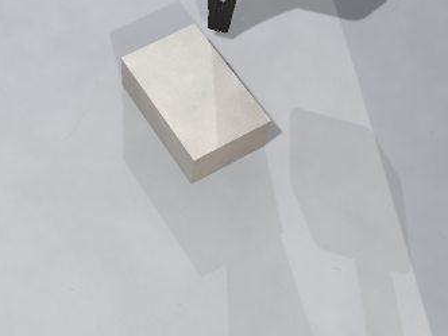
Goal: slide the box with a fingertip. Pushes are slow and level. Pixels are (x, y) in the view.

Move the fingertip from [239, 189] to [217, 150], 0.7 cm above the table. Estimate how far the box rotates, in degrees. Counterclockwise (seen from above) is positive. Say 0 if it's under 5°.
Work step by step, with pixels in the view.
In the view, it goes mostly up.
The center of mass is at [192, 102]. Projected to the push's height, it's at [192, 108].
The push's line passes through the center of mass.
Pushing up, through the center of mass, slides it with almost no turn.
Answer: 0
